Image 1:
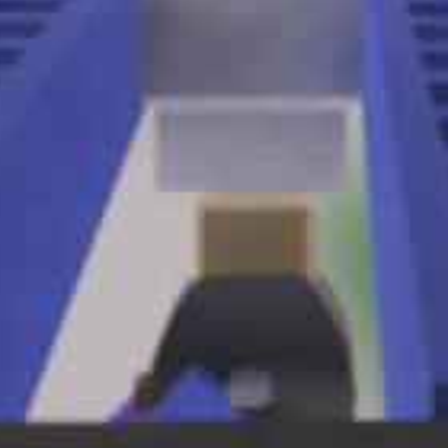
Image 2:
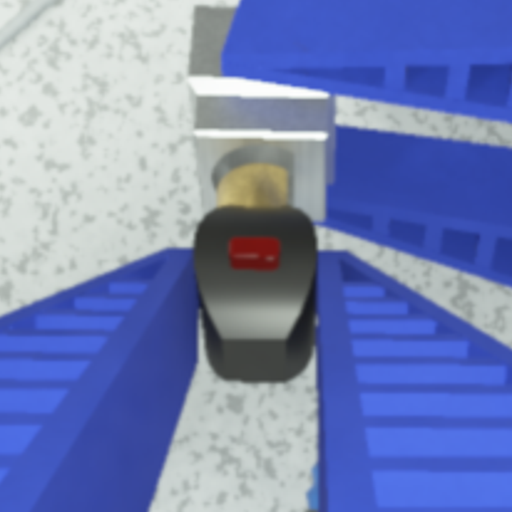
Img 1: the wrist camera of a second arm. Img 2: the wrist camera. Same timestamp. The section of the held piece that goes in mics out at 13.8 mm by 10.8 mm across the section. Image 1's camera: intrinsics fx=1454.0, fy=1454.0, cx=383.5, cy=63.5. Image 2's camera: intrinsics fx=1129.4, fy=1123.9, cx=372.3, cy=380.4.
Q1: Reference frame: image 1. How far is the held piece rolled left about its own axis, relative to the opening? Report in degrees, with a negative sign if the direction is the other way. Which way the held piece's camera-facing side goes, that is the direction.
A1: 0
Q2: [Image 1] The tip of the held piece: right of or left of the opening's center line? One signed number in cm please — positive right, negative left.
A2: 0.00
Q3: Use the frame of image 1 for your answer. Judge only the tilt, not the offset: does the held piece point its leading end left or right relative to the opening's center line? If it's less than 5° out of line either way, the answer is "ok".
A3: ok
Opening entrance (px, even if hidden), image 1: x=255, y=176
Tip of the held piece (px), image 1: x=255, y=200
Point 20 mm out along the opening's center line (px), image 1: x=255, y=354
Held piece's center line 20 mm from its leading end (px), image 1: x=254, y=377
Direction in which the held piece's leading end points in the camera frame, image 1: [0.01, -1.00, -0.09]
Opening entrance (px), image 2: x=262, y=180
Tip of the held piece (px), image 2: x=262, y=193
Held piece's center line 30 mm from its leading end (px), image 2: x=255, y=353
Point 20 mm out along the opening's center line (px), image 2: x=258, y=282
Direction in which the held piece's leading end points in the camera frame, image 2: [-0.02, -0.84, 0.54]
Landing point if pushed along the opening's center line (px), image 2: x=262, y=180
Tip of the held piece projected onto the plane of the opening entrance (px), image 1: x=255, y=176
